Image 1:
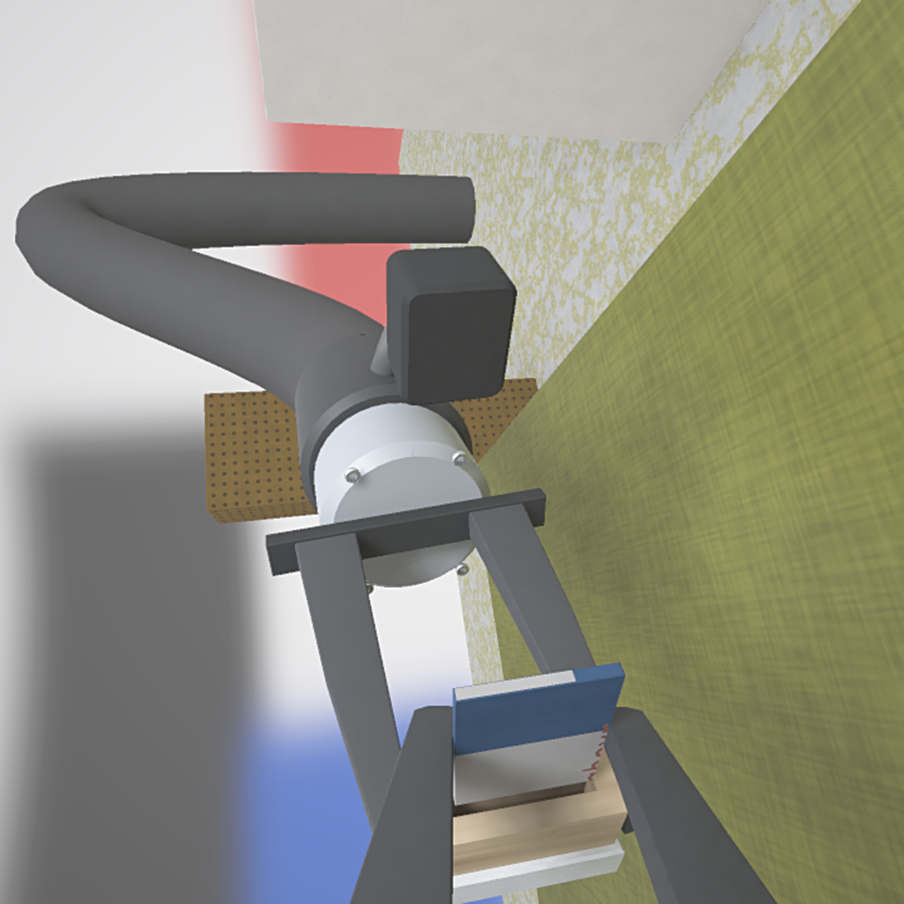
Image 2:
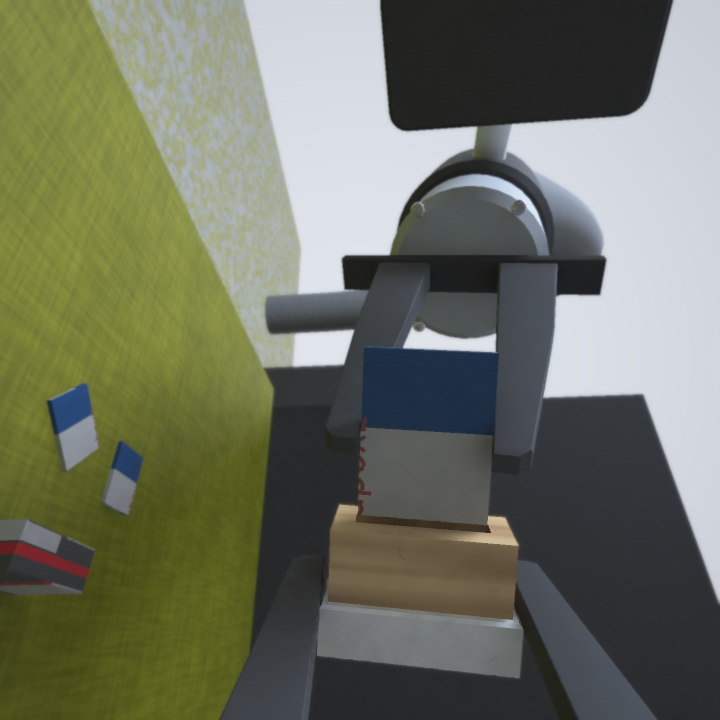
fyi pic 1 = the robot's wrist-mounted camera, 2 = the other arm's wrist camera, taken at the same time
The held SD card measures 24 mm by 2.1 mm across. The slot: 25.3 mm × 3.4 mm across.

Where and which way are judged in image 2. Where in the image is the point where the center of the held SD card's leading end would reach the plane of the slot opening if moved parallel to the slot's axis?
(421, 524)

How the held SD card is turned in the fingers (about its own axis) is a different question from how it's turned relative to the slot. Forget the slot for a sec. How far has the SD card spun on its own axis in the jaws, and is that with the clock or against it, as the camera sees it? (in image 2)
10 degrees against the clock

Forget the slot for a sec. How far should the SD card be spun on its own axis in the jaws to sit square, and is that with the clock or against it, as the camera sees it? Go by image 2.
10 degrees with the clock

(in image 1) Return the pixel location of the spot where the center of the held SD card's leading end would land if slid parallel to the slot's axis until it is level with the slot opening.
(522, 789)

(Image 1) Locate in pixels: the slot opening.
(523, 793)

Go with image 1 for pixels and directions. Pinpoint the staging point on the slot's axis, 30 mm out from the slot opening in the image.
(538, 697)

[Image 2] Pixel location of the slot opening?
(421, 523)

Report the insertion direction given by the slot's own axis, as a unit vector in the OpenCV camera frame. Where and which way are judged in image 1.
[0.00, 0.80, 0.60]

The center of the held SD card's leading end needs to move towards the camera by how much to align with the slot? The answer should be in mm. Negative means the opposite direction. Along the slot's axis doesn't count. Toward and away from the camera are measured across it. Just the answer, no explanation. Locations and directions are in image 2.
-0.5

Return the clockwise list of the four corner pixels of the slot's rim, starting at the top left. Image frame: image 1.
(448, 796), (590, 770), (597, 790), (451, 818)

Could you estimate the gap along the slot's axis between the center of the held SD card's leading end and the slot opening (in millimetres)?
1.3 mm

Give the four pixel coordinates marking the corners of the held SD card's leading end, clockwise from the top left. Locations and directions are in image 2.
(358, 510), (485, 520), (487, 526), (357, 515)

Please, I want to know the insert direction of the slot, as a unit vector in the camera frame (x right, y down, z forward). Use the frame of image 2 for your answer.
[-0.04, 0.99, 0.10]

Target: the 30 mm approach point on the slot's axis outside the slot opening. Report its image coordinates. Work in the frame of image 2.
(429, 366)

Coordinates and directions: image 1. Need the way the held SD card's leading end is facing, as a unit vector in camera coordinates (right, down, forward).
[0.00, 0.80, 0.60]

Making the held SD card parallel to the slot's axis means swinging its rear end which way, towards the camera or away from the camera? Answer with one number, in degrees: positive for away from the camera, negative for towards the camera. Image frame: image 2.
0

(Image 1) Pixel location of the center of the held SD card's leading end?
(523, 786)

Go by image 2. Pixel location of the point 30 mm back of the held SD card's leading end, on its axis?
(429, 360)

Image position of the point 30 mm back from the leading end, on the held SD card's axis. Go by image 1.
(538, 689)

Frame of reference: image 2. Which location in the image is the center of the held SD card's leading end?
(421, 518)
